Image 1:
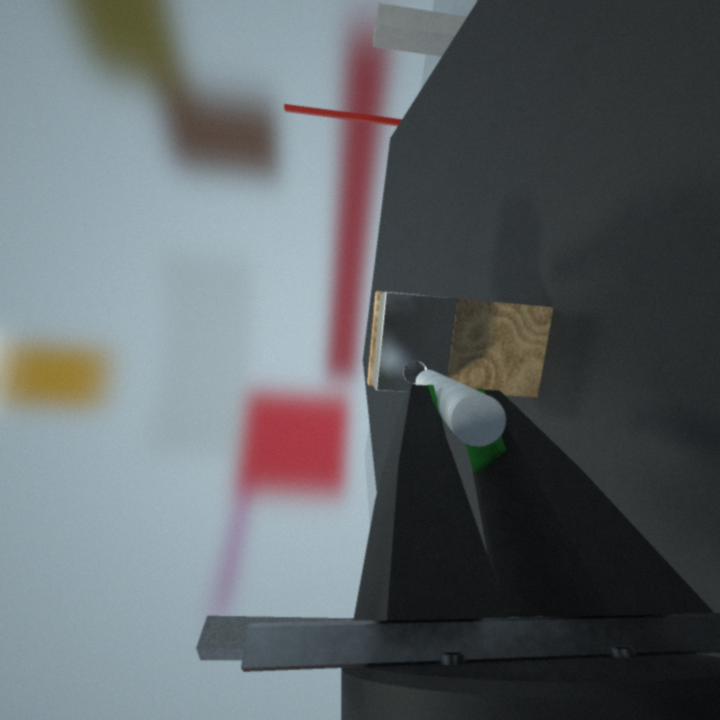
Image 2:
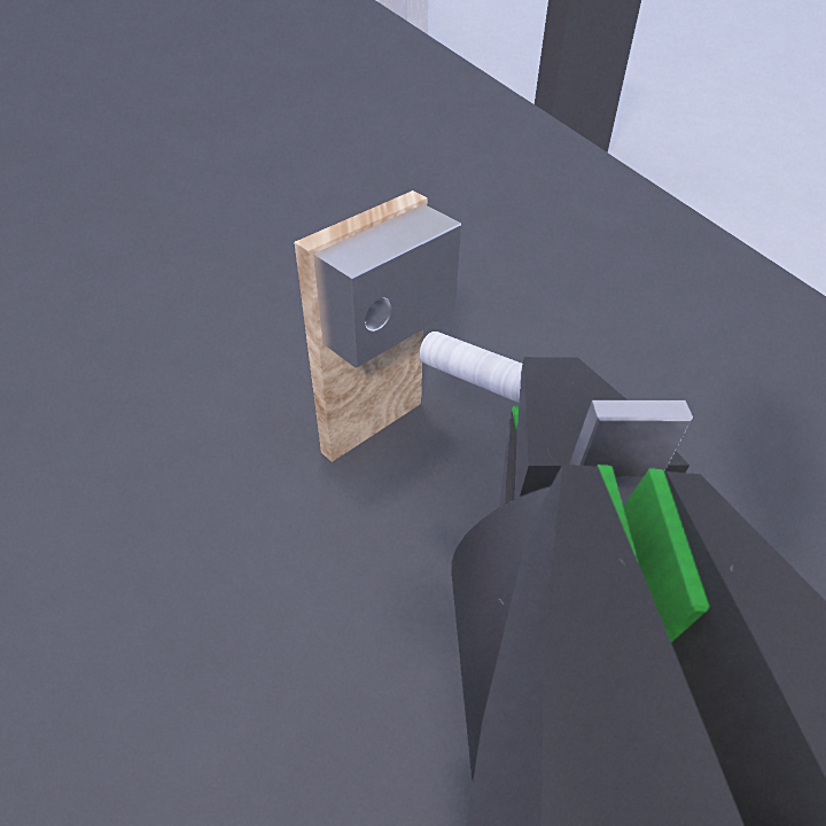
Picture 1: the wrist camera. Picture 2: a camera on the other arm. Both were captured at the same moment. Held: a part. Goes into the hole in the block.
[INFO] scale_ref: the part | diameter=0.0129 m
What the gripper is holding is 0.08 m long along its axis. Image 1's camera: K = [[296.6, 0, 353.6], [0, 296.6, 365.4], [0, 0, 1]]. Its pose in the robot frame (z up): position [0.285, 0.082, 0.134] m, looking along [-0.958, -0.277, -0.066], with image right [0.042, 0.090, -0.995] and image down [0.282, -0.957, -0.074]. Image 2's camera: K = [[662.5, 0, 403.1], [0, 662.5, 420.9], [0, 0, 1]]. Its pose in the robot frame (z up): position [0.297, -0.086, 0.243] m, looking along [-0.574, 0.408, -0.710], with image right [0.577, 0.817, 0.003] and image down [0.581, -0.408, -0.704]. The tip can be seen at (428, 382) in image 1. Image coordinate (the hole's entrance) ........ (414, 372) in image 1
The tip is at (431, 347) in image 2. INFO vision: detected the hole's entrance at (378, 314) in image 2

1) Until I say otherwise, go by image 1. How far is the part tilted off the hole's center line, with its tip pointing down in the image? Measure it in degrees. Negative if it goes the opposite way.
5.3

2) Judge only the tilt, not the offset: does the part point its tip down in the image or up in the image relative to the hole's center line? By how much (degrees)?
down, 5.3°

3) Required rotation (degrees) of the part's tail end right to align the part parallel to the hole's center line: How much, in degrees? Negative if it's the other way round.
8.7

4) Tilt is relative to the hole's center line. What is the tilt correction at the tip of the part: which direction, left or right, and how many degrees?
Left, 8.7°

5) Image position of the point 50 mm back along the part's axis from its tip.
(450, 399)

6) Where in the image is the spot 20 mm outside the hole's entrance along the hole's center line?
(424, 378)

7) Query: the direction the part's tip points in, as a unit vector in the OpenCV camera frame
[0.10, -0.06, 0.99]

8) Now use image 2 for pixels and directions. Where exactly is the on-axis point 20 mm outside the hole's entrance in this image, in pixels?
(413, 337)

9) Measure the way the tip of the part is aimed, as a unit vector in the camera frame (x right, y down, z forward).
[-0.73, -0.36, 0.58]

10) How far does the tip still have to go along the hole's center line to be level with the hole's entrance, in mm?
30.0 mm

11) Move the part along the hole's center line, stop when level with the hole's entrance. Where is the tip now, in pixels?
(378, 313)

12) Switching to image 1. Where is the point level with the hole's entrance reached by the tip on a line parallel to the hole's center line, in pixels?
(413, 372)
